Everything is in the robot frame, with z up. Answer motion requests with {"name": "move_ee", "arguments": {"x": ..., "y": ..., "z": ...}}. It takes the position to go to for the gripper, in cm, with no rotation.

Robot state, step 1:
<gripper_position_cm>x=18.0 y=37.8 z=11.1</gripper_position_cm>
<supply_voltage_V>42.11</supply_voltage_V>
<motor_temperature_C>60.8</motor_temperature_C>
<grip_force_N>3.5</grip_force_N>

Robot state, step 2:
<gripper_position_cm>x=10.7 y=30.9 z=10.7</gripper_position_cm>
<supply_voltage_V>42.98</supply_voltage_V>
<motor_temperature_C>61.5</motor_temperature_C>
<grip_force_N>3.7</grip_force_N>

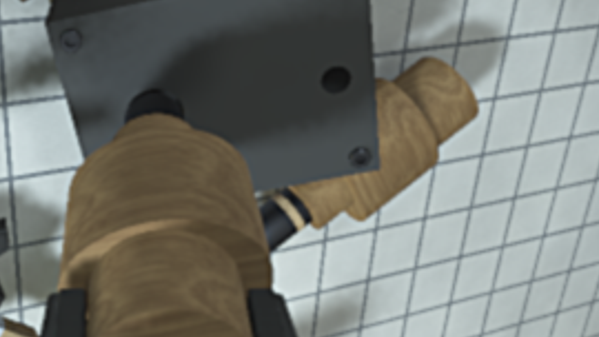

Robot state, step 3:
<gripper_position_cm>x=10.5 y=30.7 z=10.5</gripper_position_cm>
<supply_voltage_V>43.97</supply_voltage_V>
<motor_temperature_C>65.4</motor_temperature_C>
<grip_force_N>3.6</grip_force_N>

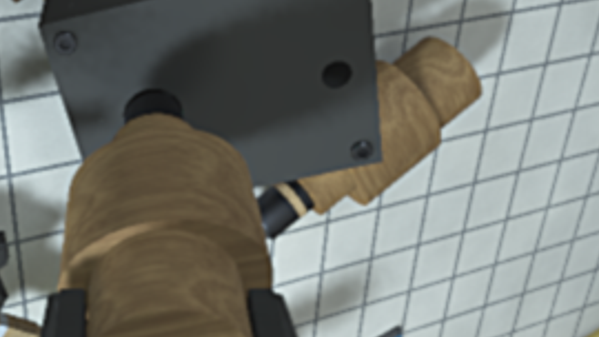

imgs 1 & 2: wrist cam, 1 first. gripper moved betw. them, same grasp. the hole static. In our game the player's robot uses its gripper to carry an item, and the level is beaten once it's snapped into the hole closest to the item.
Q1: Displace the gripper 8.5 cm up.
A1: {"name": "move_ee", "arguments": {"x": 10.5, "y": 30.7, "z": 19.0}}

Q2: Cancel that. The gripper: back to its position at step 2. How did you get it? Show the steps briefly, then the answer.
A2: Now at x=10.5 y=30.7 z=10.5
Move by x=0.2 y=0.2 z=0.2
x: 10.5 + 0.2 = 10.7
y: 30.7 + 0.2 = 30.9
z: 10.5 + 0.2 = 10.7
Answer: {"name": "move_ee", "arguments": {"x": 10.7, "y": 30.9, "z": 10.7}}
